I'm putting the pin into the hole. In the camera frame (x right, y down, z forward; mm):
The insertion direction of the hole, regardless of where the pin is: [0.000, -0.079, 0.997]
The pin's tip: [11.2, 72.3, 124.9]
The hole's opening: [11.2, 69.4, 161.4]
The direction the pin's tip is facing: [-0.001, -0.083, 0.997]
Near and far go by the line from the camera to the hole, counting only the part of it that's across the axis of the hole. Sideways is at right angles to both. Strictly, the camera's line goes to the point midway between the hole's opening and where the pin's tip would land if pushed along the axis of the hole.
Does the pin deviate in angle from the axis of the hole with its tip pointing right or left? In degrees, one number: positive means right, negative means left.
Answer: 0.0
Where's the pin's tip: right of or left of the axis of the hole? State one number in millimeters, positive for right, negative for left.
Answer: 0.1
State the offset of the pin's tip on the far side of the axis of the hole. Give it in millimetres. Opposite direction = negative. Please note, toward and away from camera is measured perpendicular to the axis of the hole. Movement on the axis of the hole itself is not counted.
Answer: 0.1
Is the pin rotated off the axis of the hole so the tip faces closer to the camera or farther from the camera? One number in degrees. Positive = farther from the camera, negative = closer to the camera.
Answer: -0.3
